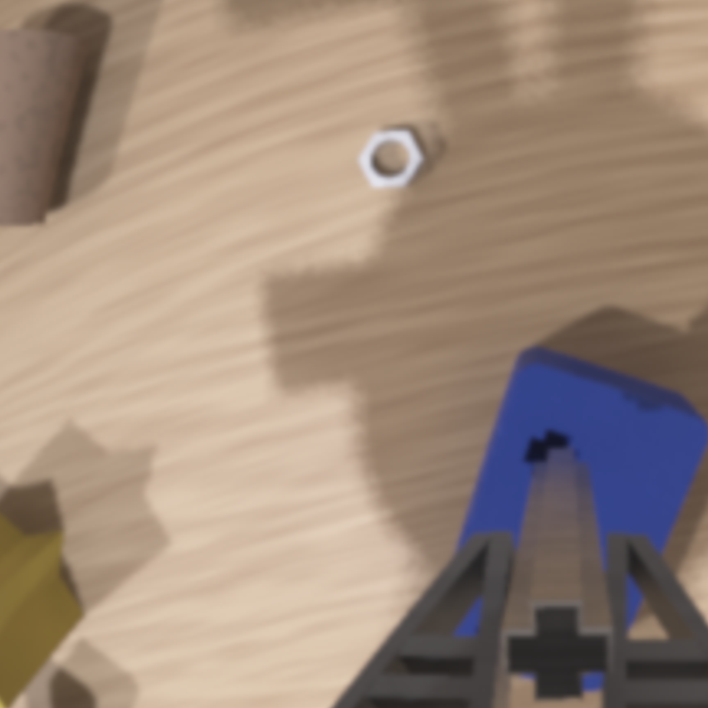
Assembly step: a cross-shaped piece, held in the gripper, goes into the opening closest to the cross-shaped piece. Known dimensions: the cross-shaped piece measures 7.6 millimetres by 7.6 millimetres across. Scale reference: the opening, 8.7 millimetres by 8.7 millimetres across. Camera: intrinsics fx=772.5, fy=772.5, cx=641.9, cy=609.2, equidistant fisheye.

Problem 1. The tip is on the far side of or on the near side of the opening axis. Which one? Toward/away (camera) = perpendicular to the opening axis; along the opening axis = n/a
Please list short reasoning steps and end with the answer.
Tip at (562, 473), opening at (551, 456)
Gap along the axis ≈ 18.2 mm
Pushed straight in, it lands at (556, 439)
Its miss has a component of 16.3 px to the near side
Scale that way ≈ 5.66 px/mm
Offset = 16.3 / 5.66 = 2.9 mm
Final answer: Near side

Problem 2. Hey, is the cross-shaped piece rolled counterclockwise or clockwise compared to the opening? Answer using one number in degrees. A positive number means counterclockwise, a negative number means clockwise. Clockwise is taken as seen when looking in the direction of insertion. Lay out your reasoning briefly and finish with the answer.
Across its tip, its midline runs from (535, 474) to (588, 473)
Matched to the opening, that would run from (537, 465) to (586, 481)
So it's rolled about 19° counterclockwise
Final answer: 19

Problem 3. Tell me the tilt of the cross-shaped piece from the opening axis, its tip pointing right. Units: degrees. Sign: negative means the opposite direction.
2

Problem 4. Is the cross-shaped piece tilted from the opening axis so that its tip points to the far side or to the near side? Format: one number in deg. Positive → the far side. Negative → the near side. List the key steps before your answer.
If it were straight, the cross-shaped piece would be seen about 19° from end-on
It's seen about 11° from end-on
Its back end leans 19 - 11 = 8° to the near side, so its tip points to the far side
Final answer: 8
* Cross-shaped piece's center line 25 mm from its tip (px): (560, 517)
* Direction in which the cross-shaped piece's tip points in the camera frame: [-0.09, -0.37, 0.93]
